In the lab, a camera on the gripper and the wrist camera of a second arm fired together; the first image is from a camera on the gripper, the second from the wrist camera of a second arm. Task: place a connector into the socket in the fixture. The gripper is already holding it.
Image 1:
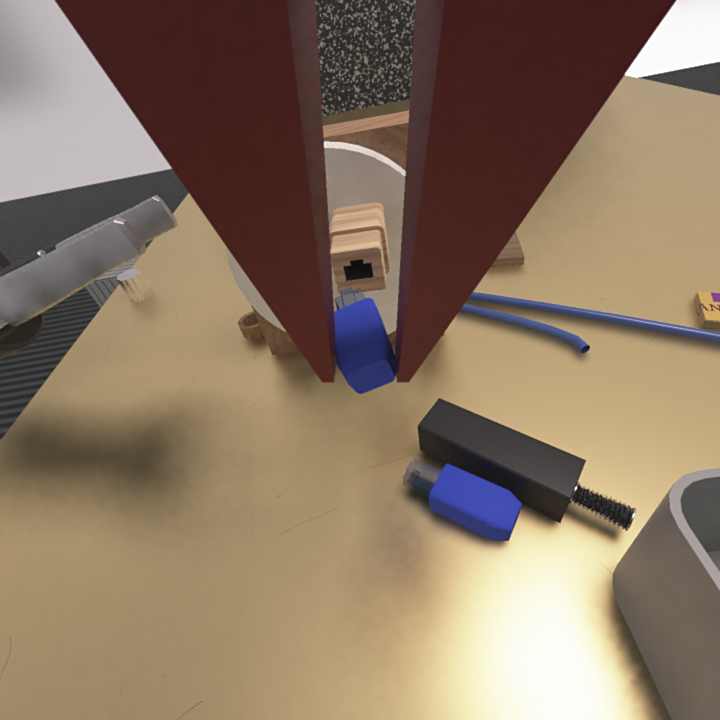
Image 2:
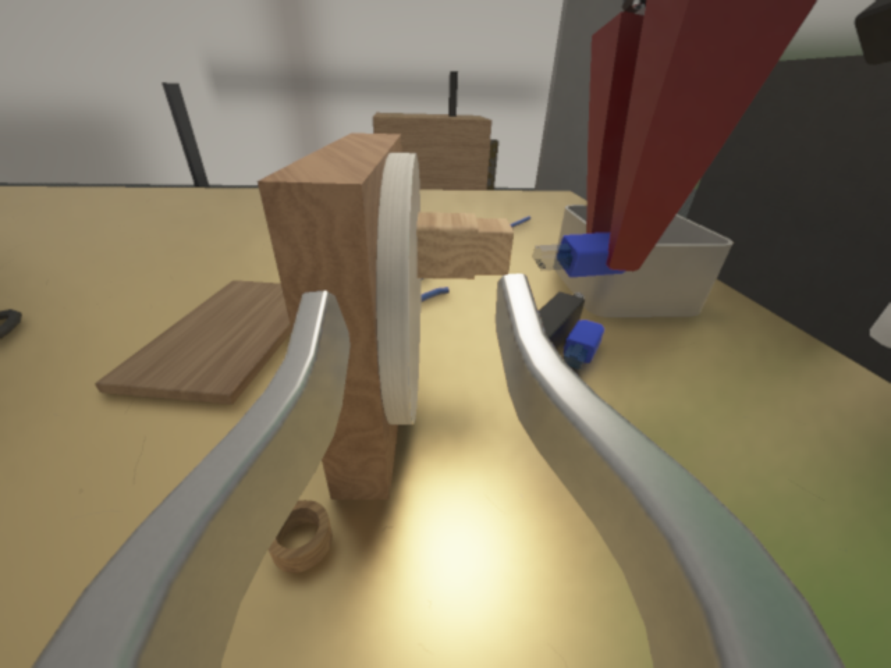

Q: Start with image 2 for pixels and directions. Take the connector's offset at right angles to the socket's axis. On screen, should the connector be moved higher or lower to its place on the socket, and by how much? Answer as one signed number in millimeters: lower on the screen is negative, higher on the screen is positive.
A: +5.0 mm
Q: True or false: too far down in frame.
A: True
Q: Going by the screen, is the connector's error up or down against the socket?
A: The error is down on the screen.
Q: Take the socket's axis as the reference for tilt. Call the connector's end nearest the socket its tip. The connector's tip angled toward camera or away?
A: toward
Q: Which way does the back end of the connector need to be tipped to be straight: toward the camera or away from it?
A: The back end needs to be tipped toward the camera.
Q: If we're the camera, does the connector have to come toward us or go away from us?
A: away from us
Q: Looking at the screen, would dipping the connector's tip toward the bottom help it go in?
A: No
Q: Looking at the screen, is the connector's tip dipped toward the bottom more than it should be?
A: Yes
